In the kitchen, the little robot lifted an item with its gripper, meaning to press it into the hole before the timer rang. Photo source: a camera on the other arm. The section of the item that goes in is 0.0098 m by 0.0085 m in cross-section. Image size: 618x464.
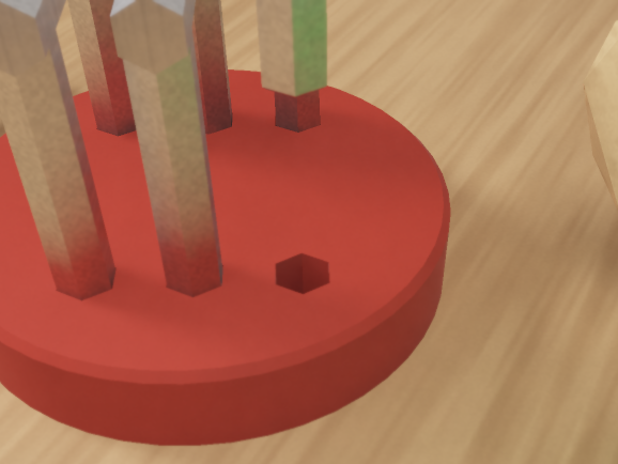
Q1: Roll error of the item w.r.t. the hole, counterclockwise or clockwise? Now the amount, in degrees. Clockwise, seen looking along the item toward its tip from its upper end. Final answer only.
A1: 0°

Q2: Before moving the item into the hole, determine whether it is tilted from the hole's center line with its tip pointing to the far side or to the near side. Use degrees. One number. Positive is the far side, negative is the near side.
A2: 0
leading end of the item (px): (294, 80)
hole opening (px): (302, 273)
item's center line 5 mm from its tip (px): (293, 44)

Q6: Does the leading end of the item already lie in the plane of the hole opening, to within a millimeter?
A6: no
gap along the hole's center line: 33 mm
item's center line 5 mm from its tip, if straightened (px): (293, 44)
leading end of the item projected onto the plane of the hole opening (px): (302, 273)
